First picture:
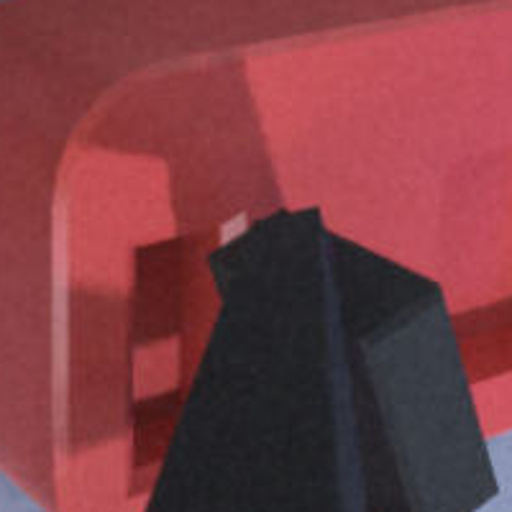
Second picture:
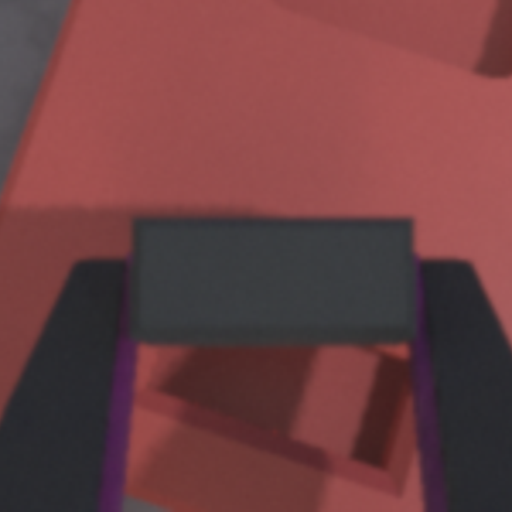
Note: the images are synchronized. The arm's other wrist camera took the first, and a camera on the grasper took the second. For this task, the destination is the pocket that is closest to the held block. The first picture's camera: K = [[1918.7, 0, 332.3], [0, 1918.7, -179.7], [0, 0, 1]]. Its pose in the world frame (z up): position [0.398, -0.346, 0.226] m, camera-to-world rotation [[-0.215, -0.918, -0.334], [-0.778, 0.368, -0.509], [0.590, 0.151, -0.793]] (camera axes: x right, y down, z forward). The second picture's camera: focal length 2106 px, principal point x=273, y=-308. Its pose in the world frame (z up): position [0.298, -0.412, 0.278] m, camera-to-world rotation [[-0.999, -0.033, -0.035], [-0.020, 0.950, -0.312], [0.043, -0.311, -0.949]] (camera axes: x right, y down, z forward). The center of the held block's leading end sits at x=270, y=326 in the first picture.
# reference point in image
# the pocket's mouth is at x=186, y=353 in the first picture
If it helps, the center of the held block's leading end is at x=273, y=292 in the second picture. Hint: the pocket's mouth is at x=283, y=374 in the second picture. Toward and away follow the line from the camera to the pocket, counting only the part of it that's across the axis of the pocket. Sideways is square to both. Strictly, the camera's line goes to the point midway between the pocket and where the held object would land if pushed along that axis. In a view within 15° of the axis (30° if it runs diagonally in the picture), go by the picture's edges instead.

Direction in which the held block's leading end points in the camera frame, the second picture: [0.00, 0.32, 0.95]
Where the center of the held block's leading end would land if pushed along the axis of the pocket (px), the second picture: x=270, y=294
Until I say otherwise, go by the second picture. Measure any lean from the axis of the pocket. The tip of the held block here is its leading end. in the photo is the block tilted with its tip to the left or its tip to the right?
right
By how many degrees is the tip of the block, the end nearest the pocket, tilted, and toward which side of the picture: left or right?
2° to the right
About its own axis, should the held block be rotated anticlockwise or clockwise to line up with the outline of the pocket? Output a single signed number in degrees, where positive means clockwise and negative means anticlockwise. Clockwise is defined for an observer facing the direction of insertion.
18
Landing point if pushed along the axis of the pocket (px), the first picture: x=240, y=306
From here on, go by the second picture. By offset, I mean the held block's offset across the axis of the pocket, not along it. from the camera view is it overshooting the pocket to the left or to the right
to the left
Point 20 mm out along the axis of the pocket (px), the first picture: x=302, y=434
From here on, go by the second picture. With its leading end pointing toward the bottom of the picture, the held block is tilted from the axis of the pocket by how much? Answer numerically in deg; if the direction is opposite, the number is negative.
0
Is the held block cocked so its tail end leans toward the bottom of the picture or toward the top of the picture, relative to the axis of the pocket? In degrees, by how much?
0°
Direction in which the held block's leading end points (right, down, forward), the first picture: [-0.58, -0.11, 0.80]
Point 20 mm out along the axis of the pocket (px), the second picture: x=295, y=374
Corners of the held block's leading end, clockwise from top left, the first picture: x=210, y=256, x=273, y=217, x=327, y=392, x=268, y=433
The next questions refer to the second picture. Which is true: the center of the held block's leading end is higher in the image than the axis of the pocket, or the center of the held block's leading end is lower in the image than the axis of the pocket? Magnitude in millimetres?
Higher, 7.2 mm
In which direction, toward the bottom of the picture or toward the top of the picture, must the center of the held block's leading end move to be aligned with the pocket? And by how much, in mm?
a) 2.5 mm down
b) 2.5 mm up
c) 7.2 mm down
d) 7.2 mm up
c
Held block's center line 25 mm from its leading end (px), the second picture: x=273, y=277
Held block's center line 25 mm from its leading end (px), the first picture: x=427, y=416
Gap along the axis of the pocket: 5.4 mm
